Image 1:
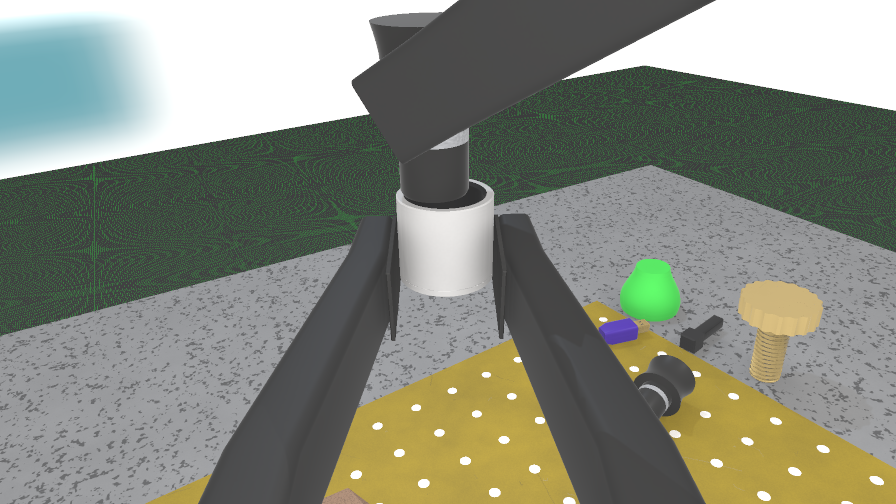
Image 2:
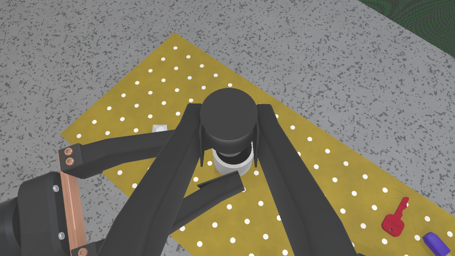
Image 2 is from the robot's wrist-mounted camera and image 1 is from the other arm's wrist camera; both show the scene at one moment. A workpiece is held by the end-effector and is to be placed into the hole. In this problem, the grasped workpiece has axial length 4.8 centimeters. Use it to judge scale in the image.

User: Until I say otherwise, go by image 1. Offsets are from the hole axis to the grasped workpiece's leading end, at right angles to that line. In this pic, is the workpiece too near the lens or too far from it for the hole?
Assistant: Too near
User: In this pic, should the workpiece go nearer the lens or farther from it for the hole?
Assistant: Farther
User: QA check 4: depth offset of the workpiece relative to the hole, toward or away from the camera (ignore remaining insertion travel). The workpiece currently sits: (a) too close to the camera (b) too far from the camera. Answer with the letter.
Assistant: a
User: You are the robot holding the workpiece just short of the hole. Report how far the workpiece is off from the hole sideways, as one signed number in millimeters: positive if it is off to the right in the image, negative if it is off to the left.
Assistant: -3 mm
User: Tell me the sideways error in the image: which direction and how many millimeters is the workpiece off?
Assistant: Left, 3 mm
